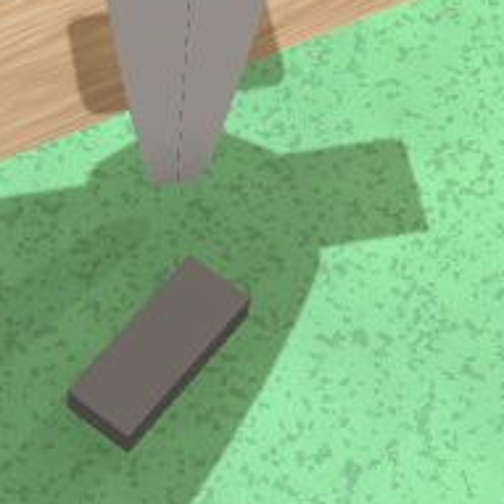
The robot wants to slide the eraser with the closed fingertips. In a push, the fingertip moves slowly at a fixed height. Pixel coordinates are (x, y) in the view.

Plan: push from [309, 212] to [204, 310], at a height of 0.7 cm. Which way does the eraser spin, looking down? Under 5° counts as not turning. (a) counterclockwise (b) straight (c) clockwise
b
